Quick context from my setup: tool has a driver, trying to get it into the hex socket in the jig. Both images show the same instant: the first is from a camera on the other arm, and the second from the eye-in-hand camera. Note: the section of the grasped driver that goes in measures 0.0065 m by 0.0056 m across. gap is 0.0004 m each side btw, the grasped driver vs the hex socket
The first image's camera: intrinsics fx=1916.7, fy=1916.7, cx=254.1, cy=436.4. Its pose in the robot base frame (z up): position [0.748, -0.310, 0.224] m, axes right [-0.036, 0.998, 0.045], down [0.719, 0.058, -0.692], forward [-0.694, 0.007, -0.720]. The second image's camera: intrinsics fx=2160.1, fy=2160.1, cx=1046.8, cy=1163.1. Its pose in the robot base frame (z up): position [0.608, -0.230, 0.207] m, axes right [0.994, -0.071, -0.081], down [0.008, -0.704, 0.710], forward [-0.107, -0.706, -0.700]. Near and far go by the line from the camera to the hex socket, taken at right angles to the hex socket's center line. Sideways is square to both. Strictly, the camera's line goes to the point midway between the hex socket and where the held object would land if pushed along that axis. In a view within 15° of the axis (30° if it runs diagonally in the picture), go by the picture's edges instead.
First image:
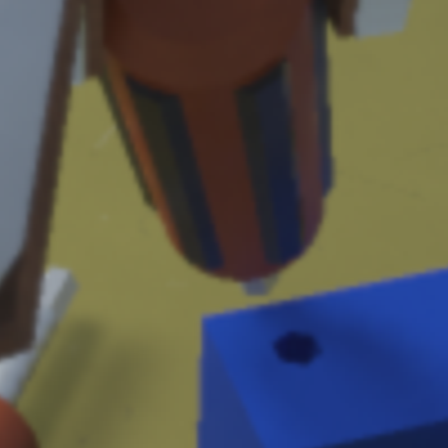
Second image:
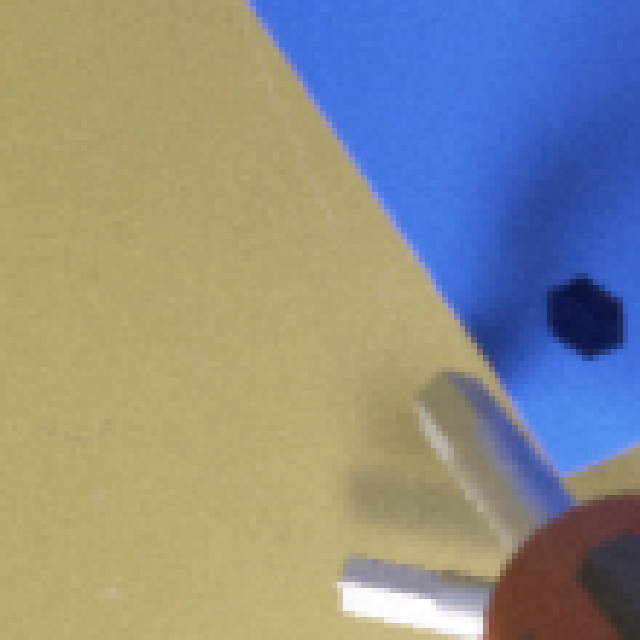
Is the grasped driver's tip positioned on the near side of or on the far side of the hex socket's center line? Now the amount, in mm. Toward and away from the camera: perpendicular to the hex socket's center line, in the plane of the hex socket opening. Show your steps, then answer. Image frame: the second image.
The second image: tip at [449, 403], hex socket at [585, 318]
The first image: tip at [257, 277], hex socket at [297, 348]
Let g be the gap along the axis, d the offset away from the second image's camera, and s the offset to the right in the second image
s ≈ -5.9 mm
In the second image it looks 11.9 mm out along the axis: 0.48 g + 0.88 d + 0.03 s = 11.9
In the first image it looks 9.8 mm out along the axis: 0.73 g + 0.42 d - 0.54 s = 9.8
Solving: g = 1.7 mm, d = 12.8 mm
So: Far side, 12.8 mm
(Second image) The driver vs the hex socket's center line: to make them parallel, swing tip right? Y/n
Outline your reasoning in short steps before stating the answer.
Tip at [449, 403]
30 mm back along its center line: [581, 575]
If it were straight, that would be at [338, 590]
The difference has a component of 203.2 px right
At about 14.23 px/mm, that's 203.2 / 14.23 = 14.3 mm
Its tail end leans asin(14.3 / 30) = 28° that way, so its tip points left
So: Yes
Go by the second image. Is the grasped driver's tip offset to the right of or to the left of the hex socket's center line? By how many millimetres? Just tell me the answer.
Left, 5.9 mm
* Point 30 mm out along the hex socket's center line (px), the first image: [311, 180]
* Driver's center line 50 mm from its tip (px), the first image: [236, 170]
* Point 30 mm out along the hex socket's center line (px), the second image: [489, 500]
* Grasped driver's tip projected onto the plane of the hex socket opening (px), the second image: [454, 394]
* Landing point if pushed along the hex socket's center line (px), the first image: [257, 285]
